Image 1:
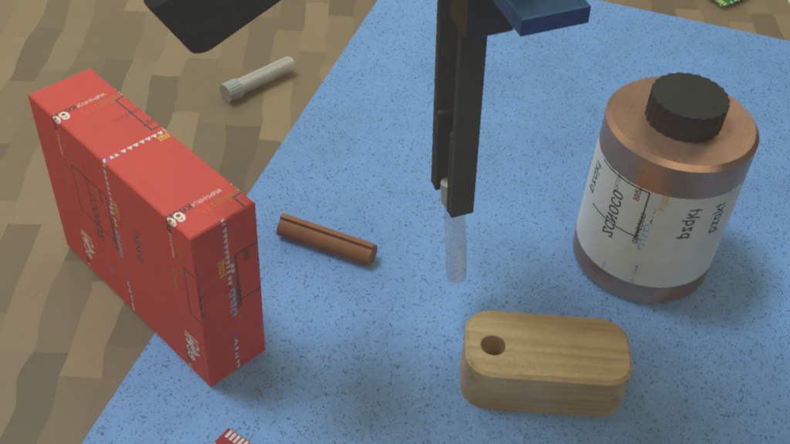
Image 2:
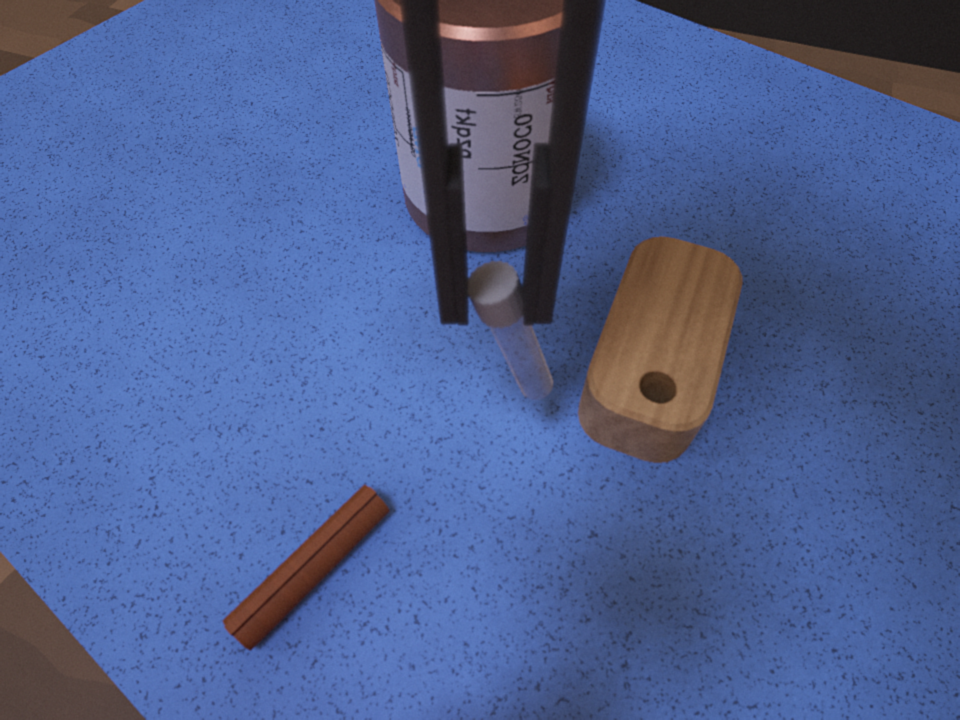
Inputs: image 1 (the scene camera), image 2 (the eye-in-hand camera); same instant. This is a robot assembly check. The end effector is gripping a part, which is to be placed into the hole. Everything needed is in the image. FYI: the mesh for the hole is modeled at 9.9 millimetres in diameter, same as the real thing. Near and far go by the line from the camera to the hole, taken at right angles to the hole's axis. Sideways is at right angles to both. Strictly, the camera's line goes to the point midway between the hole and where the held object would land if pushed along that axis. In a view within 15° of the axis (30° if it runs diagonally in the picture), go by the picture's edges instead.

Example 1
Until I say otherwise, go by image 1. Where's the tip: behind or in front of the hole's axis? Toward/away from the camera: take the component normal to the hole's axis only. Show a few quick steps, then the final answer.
Image 1: tip at (456, 278), hole at (493, 344)
Image 2: tip at (537, 386), hole at (658, 386)
Let g be the gap along the axis, d the offset away from image 1's camera, and s the offset to the right in image 1
s ≈ -19.0 mm
In image 1 it looks 24.0 mm out along the axis: 0.63 g + 0.77 d + 0.03 s = 24.0
In image 2 it looks -27.2 mm across the axis (right is positive): -1.0 d + 0.01 s = -27.2
Solving: g = 6.0 mm, d = 27.0 mm
Answer: behind
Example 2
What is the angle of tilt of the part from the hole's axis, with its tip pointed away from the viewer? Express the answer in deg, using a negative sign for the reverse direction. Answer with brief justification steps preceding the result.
If it were straight, the part would be seen about 43° from end-on
It's seen about 57° from end-on
Its back end leans 57 - 43 = 14° away from the viewer, so its tip points toward the viewer
Answer: -14
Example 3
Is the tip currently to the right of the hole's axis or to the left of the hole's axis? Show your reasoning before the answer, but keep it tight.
Tip at (456, 278), hole at (493, 344)
Gap along the axis ≈ 5.8 mm
Pushed straight in, it lands at (455, 287)
Its miss has a component of 46.6 px to the left
Scale that way ≈ 2.46 px/mm
Offset = 46.6 / 2.46 = 18.9 mm
Answer: left
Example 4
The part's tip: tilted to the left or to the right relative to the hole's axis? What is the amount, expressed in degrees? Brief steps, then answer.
Tip at (456, 278)
20 mm back along its center line: (455, 236)
If it were straight, that would be at (461, 244)
The difference has a component of 7.2 px to the left
At about 2.49 px/mm, that's 7.2 / 2.49 = 2.9 mm
Its back end leans asin(2.9 / 20) = 8° that way, so its tip points to the right
Answer: right, 8°
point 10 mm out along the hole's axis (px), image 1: (496, 328)
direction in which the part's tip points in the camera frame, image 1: [0.05, 0.87, 0.50]
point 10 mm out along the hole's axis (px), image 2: (667, 367)
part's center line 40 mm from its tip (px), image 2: (498, 297)
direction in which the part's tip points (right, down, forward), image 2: [0.28, 0.49, 0.82]
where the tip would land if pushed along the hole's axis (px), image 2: (536, 397)
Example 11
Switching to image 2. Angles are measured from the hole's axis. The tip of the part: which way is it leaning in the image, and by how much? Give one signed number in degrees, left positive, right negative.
-14°
